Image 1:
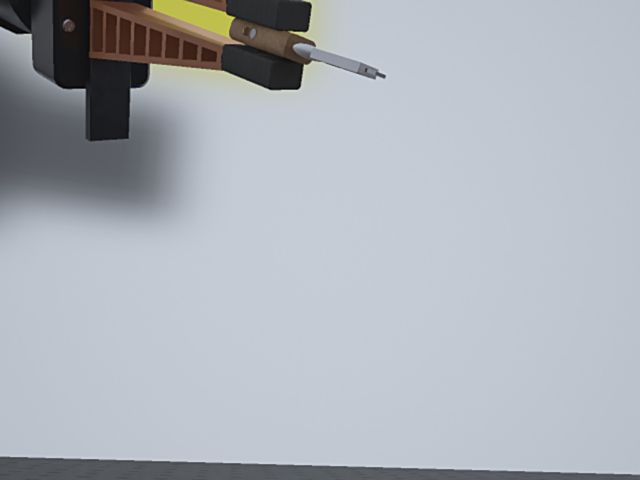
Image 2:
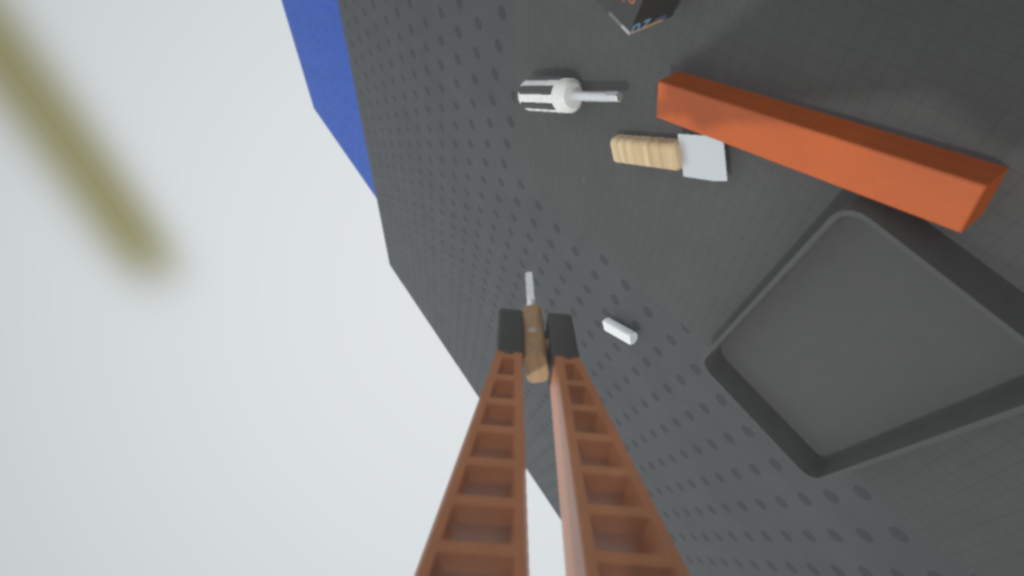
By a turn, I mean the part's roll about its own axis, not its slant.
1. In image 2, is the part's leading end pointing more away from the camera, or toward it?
away
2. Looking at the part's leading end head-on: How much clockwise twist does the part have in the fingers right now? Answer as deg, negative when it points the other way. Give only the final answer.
15
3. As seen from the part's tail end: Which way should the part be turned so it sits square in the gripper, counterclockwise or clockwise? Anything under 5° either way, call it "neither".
clockwise
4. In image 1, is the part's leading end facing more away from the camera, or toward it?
toward
